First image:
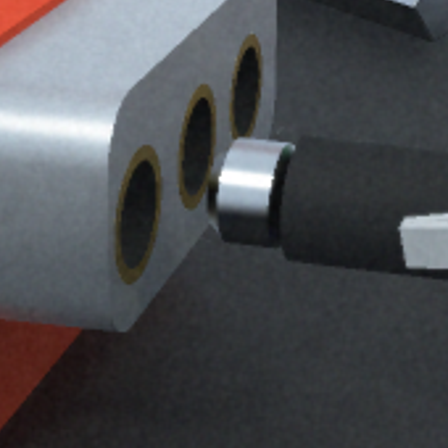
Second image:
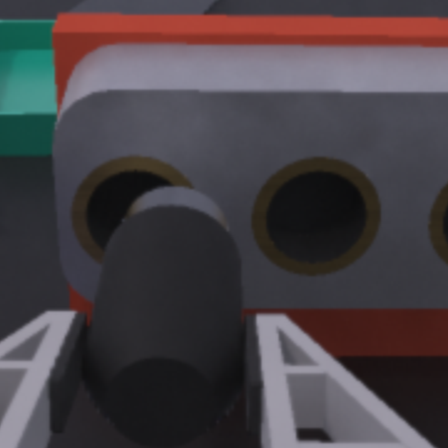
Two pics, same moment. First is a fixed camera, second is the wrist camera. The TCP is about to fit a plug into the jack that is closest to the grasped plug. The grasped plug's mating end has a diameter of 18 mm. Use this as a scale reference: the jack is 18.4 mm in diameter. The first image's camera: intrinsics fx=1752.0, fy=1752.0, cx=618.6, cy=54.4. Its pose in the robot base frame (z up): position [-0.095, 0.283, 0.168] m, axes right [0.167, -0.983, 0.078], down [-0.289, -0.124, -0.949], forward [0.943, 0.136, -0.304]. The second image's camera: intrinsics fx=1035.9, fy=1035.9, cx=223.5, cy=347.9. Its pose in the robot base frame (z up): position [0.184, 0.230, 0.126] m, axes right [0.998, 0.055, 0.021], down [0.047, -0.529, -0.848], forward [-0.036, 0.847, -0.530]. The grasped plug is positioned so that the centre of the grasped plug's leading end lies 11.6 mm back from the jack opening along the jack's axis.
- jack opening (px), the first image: (138, 214)
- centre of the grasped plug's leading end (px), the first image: (219, 188)
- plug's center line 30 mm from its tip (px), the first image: (391, 208)
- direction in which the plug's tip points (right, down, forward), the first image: [-0.99, -0.11, 0.08]
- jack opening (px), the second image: (137, 217)
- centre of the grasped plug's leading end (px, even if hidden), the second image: (175, 229)
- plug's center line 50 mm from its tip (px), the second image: (161, 398)
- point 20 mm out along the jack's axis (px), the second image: (132, 269)
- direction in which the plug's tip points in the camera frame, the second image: [0.00, -0.53, 0.85]
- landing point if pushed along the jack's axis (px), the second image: (176, 201)
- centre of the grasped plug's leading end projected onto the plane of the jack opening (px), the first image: (152, 181)

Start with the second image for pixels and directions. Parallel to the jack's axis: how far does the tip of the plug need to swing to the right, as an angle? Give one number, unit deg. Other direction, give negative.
-2

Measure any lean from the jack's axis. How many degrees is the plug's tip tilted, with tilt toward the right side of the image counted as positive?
2°

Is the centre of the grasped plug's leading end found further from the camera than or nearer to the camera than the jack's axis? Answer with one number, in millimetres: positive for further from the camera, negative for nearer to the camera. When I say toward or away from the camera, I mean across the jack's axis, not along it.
-4

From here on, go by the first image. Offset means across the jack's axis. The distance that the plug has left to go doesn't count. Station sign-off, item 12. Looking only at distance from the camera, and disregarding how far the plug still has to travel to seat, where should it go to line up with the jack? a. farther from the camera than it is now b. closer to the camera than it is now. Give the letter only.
b

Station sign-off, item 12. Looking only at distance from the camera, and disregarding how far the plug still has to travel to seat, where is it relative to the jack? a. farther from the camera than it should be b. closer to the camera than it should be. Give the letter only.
a
